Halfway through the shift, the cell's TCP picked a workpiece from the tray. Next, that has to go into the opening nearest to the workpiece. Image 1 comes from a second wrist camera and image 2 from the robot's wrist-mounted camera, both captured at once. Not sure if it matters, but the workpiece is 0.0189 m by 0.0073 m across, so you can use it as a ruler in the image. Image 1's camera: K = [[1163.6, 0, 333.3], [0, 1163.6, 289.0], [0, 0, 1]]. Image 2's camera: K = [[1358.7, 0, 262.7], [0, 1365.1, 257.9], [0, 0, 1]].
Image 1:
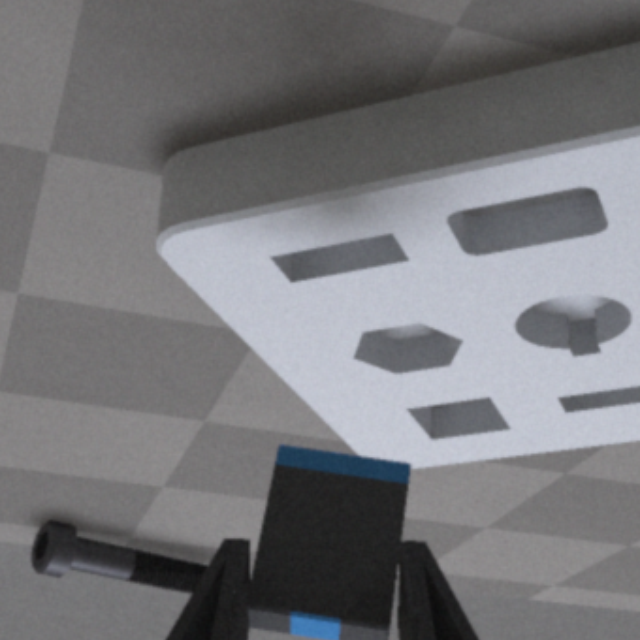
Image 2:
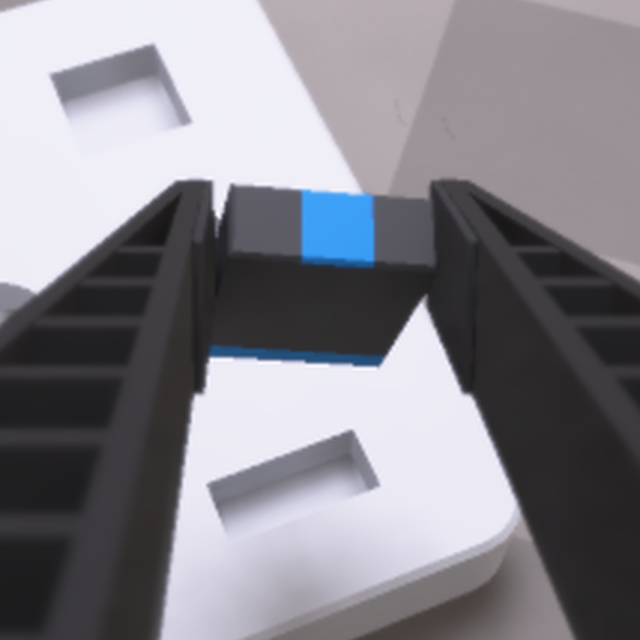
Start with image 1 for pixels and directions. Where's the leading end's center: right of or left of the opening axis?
Right

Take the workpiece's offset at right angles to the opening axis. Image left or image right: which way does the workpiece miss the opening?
Image right

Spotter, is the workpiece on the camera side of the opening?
No

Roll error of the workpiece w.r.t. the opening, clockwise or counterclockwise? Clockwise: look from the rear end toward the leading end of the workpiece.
Clockwise

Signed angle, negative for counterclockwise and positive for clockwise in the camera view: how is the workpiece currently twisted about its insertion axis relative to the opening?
22°

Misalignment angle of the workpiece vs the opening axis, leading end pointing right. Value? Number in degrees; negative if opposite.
8

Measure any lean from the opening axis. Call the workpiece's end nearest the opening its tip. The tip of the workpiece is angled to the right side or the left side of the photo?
It is angled to the right side.

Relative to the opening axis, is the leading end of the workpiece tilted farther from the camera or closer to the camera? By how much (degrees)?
Farther, 8 degrees

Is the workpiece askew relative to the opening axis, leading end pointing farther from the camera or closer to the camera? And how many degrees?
Farther, 8 degrees
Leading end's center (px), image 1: (344, 464)
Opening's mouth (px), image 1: (339, 258)
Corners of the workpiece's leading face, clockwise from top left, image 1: (282, 444), (408, 462), (405, 484), (282, 466)
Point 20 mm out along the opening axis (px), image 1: (338, 375)
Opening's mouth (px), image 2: (293, 484)
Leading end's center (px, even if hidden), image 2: (290, 330)
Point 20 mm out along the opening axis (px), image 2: (297, 411)
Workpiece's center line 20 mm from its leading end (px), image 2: (325, 248)
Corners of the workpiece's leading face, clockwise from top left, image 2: (205, 297), (373, 308), (374, 364), (203, 354)
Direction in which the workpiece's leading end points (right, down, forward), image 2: [-0.14, 0.43, 0.89]
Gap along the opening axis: 32.6 mm
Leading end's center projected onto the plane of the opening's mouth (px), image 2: (284, 462)
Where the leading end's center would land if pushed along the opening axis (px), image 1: (346, 268)
